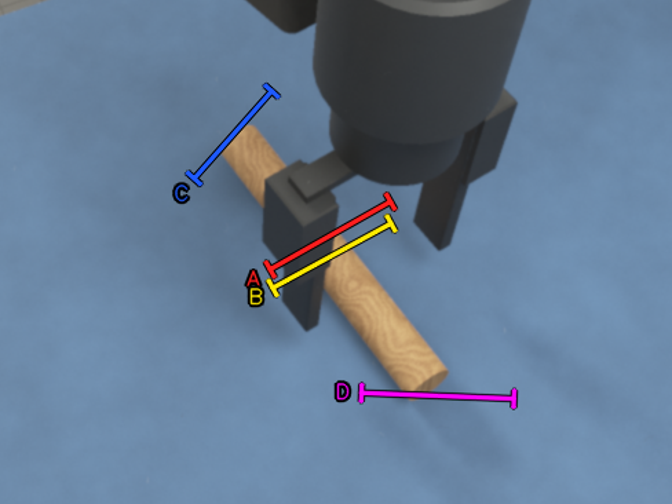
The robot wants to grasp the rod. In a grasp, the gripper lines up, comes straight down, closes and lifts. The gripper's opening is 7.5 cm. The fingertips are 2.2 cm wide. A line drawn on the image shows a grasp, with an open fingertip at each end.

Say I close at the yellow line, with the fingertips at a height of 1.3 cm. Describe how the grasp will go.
It's held firmly, and lifts cleanly.
